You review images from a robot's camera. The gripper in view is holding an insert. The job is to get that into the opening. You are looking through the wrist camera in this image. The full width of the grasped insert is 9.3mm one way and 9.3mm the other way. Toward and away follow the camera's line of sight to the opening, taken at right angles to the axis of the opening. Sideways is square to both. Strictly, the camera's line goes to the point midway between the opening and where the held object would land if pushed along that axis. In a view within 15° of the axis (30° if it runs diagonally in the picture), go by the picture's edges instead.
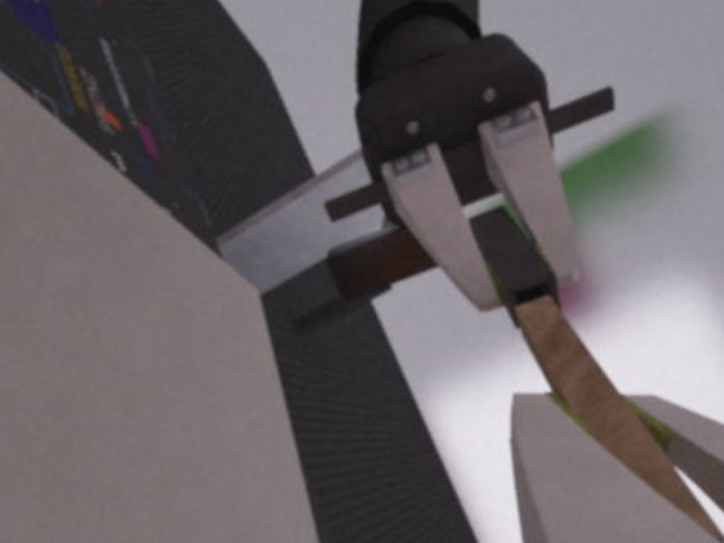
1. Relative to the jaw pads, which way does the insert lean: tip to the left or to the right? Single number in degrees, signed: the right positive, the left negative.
+2

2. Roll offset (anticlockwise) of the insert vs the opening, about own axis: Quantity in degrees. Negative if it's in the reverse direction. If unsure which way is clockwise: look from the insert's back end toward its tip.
+1

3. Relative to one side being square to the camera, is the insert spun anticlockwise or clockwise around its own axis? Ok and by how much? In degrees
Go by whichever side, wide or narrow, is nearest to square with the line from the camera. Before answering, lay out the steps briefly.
Across its tip, its midline runs from x=518, y=322 to x=552, y=310
Square to the camera, that would run from x=519, y=325 to x=551, y=306
So it's rolled about 14° clockwise
Answer: Clockwise, 14°

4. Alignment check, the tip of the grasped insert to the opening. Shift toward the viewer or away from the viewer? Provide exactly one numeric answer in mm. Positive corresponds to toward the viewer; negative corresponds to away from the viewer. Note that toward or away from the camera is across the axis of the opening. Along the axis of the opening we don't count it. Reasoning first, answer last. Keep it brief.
Tip at x=535, y=316, opening at x=534, y=301
Gap along the axis ≈ 24.0 mm
Pushed straight in, it lands at x=514, y=280
Its miss has a component of 29.1 px toward the viewer
Scale that way ≈ 2.8 px/mm
Offset = 29.1 / 2.8 = 10.4 mm
Answer: -10.4

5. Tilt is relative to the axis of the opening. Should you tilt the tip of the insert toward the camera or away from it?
toward

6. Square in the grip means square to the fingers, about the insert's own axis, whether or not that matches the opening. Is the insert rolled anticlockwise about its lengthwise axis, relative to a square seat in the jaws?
Yes

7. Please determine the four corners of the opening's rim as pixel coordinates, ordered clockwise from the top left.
x=514, y=293, x=548, y=281, x=554, y=310, x=521, y=321

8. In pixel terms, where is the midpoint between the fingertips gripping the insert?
x=579, y=402

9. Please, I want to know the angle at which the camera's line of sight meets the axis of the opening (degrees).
31°

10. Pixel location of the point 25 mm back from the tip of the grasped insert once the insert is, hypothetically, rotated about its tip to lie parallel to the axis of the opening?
x=564, y=366
